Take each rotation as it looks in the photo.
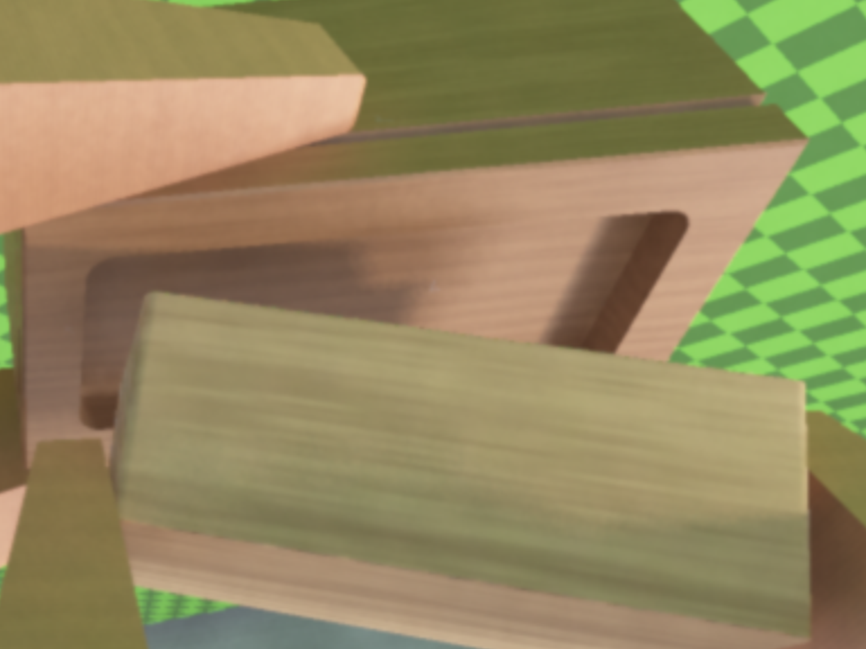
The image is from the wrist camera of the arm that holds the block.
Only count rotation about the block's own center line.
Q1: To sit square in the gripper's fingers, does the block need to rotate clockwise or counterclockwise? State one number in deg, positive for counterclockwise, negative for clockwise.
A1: -3
